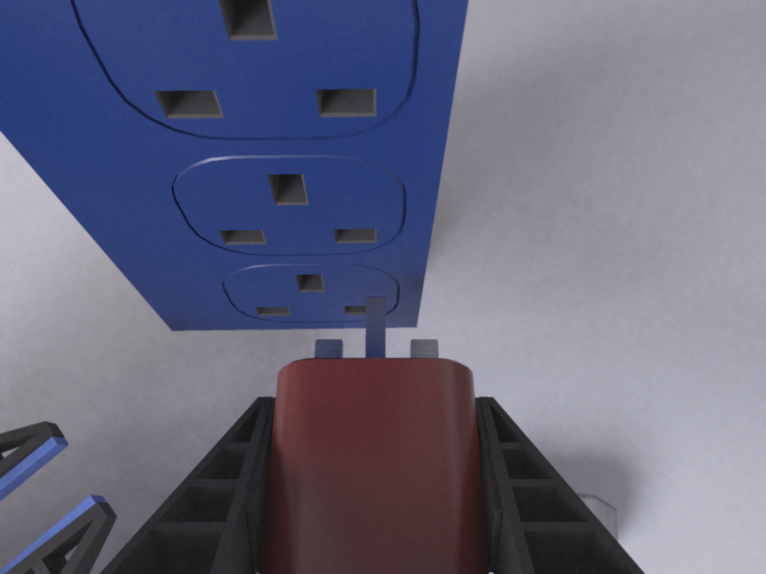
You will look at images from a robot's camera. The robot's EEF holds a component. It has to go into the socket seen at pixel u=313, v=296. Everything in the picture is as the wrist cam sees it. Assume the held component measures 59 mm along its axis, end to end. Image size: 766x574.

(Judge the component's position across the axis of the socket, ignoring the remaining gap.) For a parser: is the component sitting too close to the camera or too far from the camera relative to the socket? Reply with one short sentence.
It is too close to the camera.
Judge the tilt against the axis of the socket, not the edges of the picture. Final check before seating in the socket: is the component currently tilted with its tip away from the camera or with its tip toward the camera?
It is tilted with its tip 9° away from the camera.
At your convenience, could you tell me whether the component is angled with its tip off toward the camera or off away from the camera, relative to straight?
Away
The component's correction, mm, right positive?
-14.4 mm
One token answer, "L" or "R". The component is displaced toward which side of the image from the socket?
R
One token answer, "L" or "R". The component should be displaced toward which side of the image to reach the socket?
L
